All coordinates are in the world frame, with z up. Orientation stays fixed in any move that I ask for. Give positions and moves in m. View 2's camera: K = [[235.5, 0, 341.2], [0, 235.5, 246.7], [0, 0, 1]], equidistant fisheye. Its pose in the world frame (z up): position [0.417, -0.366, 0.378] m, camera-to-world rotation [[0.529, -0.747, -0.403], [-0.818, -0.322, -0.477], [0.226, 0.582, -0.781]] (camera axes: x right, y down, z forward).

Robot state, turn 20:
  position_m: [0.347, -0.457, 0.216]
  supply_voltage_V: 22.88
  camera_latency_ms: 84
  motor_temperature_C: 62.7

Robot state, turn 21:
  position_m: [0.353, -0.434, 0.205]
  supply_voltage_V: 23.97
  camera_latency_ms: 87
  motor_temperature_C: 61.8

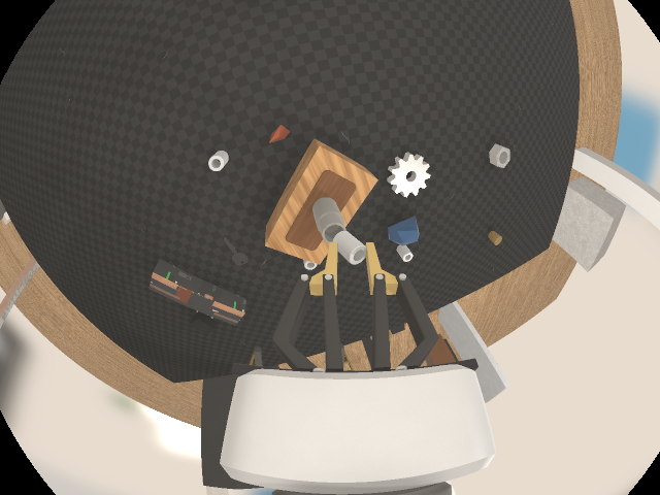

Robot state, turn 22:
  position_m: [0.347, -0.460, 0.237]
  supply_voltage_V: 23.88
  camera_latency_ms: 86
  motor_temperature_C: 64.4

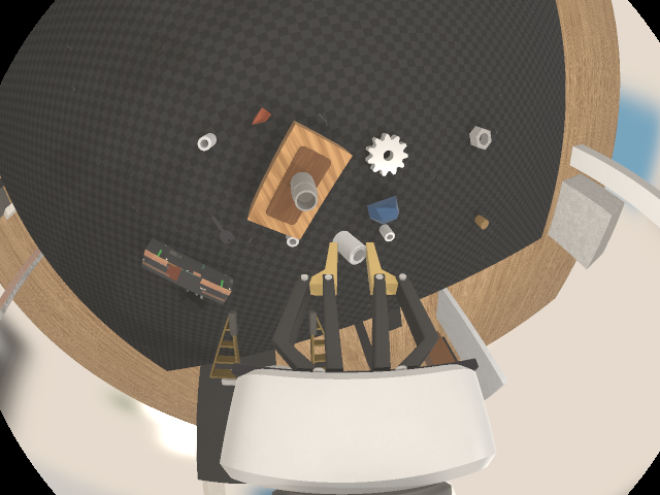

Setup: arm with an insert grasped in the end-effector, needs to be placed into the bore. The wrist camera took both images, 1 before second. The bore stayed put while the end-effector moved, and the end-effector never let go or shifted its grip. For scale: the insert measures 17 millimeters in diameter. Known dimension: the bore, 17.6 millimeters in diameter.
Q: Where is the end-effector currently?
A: [0.347, -0.460, 0.237]

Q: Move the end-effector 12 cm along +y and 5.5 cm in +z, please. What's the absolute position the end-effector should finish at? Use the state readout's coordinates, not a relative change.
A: [0.347, -0.340, 0.292]

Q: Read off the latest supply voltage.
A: 23.88 V
